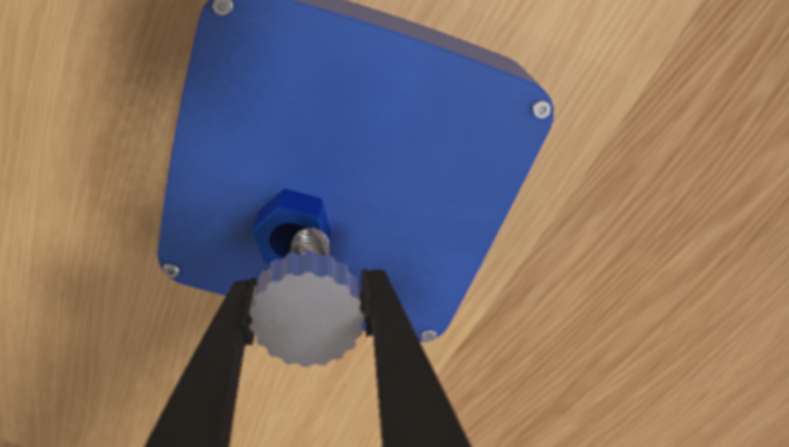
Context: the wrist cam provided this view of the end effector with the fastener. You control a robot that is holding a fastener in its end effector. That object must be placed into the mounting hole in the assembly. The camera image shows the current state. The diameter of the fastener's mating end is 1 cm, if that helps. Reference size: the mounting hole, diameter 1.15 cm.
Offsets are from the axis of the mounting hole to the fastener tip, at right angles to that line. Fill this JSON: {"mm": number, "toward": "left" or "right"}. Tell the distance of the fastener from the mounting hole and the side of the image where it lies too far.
{"mm": 5, "toward": "right"}
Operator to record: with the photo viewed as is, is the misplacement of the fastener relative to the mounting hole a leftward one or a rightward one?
Rightward
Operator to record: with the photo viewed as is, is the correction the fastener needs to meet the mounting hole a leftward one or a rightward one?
Leftward
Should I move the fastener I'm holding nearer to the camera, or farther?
I should move it farther.
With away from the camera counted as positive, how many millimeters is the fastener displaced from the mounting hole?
-2 mm
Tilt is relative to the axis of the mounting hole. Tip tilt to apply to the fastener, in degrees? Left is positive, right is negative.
-2°
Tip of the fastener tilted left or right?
Left
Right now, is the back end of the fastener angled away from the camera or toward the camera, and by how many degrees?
Toward the camera, 5 degrees
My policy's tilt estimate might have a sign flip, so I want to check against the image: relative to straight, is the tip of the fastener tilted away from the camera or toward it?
The tip is tilted away from the camera.
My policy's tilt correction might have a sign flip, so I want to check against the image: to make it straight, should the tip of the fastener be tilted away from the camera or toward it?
The tip should be tilted toward the camera.
